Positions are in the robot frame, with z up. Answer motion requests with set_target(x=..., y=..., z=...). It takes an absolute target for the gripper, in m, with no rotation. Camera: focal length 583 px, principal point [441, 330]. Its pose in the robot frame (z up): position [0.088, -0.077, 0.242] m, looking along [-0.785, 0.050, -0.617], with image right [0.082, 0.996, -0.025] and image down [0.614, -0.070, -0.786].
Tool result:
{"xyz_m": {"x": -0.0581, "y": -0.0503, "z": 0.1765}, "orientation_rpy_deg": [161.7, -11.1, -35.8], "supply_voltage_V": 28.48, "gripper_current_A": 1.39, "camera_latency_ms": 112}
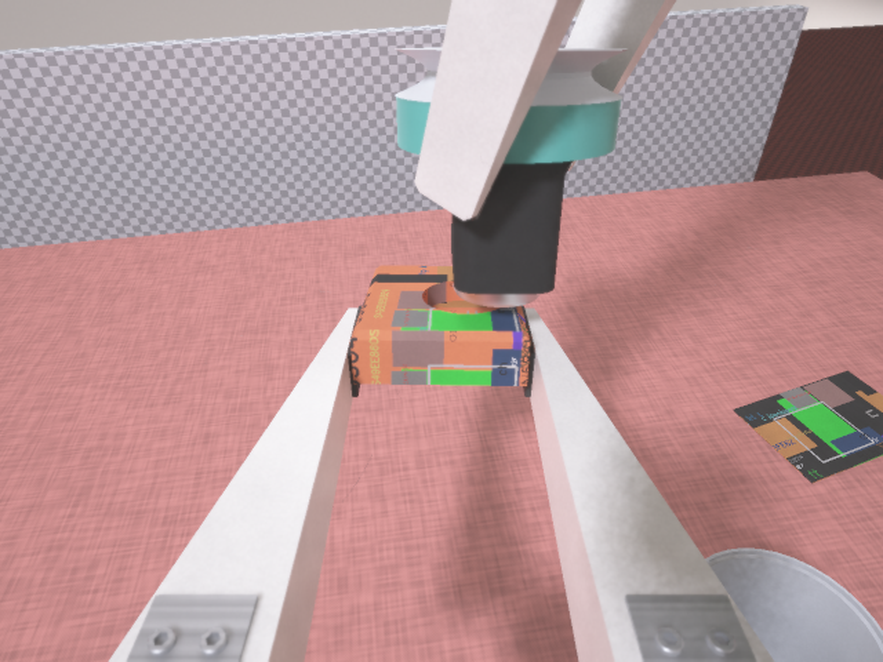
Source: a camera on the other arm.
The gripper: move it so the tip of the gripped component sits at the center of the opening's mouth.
set_target(x=-0.0663, y=-0.0587, z=0.1695)

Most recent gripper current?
1.39 A
